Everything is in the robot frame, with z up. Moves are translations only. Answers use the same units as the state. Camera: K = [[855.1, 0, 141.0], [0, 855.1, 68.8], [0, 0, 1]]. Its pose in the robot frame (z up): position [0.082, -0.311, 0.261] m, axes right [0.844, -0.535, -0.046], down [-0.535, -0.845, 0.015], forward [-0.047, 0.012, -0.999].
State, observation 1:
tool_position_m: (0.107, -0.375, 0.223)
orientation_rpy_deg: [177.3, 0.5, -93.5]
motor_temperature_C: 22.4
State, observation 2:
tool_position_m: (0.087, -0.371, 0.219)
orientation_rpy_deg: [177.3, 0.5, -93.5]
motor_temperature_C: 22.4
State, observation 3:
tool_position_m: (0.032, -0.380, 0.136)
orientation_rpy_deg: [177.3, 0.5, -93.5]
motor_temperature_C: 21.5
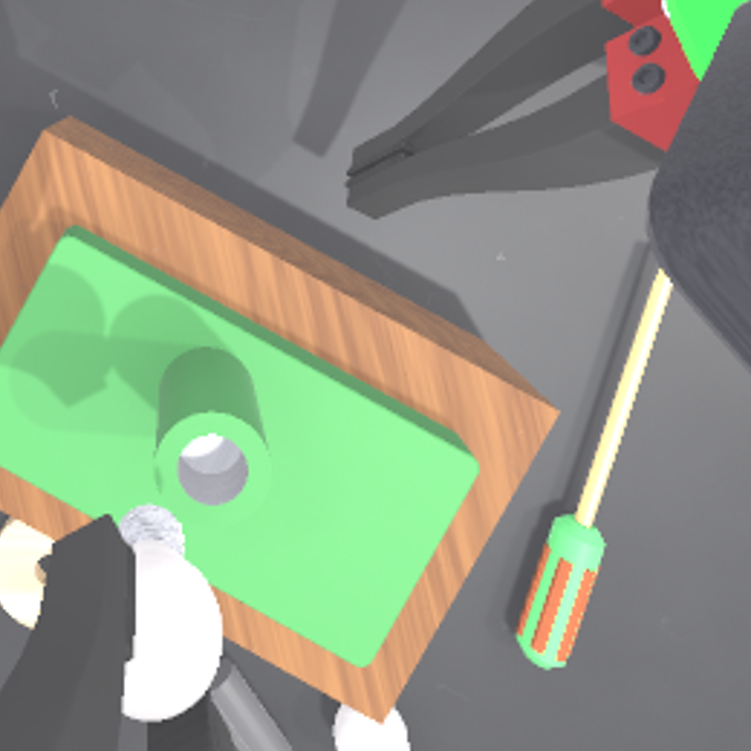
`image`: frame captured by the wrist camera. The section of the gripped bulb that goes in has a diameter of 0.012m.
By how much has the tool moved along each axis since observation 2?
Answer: (-0.055, -0.009, -0.083)

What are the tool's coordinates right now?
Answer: (0.032, -0.380, 0.136)

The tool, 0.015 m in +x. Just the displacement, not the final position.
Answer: (0.015, 0.000, 0.000)

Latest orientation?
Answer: [177.3, 0.5, -93.5]
